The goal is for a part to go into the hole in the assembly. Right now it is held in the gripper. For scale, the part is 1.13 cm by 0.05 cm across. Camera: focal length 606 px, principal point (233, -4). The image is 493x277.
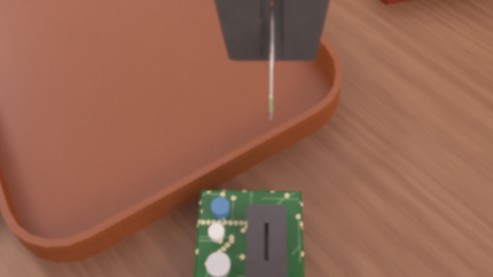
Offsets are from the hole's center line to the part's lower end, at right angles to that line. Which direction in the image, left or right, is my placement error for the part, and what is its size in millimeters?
Right, 1.8 mm

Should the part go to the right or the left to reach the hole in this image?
The left

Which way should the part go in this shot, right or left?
It should go left.

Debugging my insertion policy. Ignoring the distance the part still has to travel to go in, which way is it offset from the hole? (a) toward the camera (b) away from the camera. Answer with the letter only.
b

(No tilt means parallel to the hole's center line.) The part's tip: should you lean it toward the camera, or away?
toward

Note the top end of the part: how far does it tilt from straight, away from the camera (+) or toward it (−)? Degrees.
-2°

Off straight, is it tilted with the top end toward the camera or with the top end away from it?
Top toward
